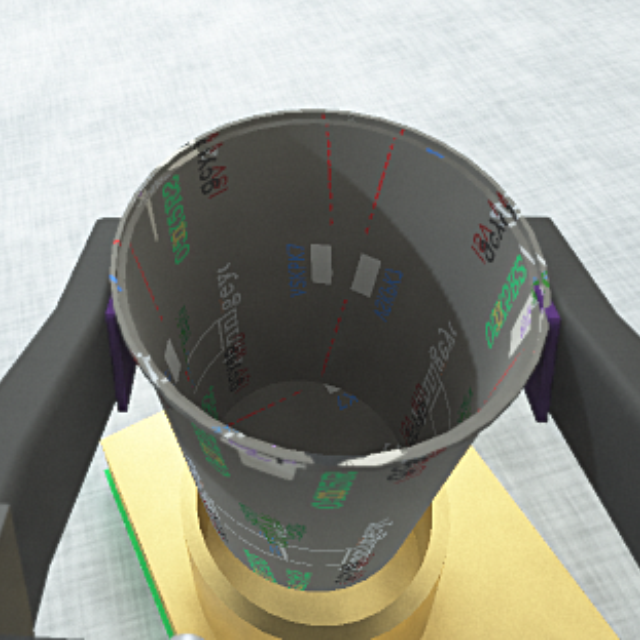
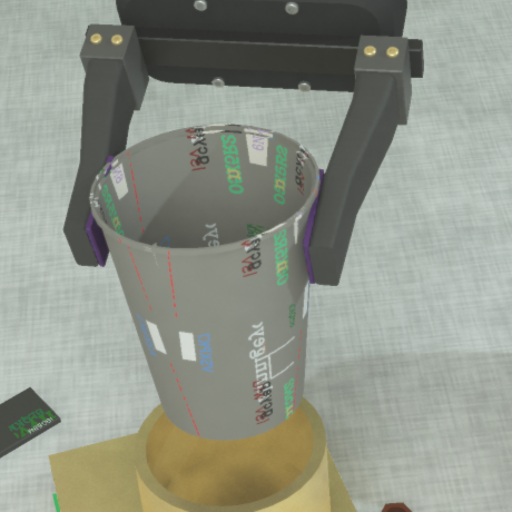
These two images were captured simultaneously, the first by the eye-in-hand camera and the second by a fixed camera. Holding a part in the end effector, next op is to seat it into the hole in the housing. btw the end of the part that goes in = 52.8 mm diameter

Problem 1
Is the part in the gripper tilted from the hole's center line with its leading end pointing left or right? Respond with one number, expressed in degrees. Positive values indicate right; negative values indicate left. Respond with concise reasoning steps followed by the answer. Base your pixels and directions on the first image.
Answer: Leading end at (306, 475)
50 mm back along its center line: (313, 372)
If it were straight, that would be at (306, 367)
The difference has a component of 6.5 px right
At about 4.77 px/mm, that's 6.5 / 4.77 = 1.4 mm
Its tail end leans asin(1.4 / 50) = 2° that way, so its leading end points left
=> -2
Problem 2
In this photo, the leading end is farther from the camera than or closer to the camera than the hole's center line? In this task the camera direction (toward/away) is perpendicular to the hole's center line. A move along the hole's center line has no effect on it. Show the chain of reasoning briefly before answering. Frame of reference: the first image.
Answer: The first image: leading end at (306, 475), hole at (311, 494)
The second image: leading end at (232, 390), hole at (229, 442)
Let g be the gap along the axis, d the offset away from the first image's camera, and s the offset to the right in the first image
s ≈ -1.4 mm
In the first image it looks 4.2 mm out along the axis: 0.41 g + 0.91 d + 0.01 s = 4.2
In the second image it looks 18.6 mm out along the axis: 0.72 g - 0.65 d + 0.25 s = 18.6
Solving: g = 21.7 mm, d = -5.1 mm
=> Closer
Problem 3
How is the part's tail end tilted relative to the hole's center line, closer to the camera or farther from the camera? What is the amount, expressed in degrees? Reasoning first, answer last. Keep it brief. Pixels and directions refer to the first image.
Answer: Leading end at (306, 475)
50 mm back along its center line: (313, 372)
If it were straight, that would be at (306, 367)
The difference has a component of 4.3 px closer to the camera
At about 4.22 px/mm, that's 4.3 / 4.22 = 1.0 mm
Its tail end leans asin(1.0 / 50) = 1° that way, so its leading end points farther from the camera
=> Closer, 1°
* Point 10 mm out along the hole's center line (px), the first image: (311, 477)
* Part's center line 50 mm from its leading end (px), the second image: (217, 281)
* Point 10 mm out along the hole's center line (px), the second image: (227, 423)
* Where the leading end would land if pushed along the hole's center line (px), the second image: (237, 433)
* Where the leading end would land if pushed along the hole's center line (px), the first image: (305, 513)
